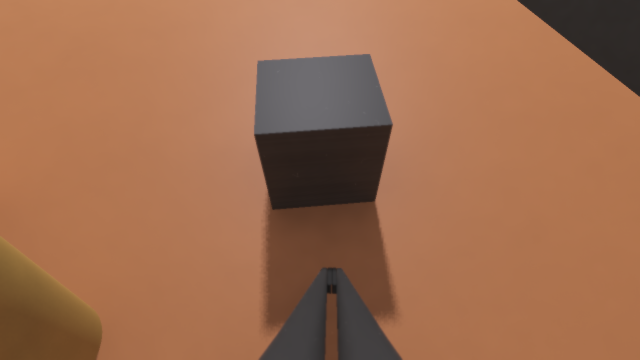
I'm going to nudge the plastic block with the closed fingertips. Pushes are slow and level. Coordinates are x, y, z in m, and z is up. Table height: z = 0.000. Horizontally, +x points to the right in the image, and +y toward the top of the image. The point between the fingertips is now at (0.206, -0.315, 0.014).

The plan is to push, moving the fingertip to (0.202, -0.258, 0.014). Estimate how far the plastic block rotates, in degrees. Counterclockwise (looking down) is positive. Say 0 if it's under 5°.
0

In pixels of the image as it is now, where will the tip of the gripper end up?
(322, 174)
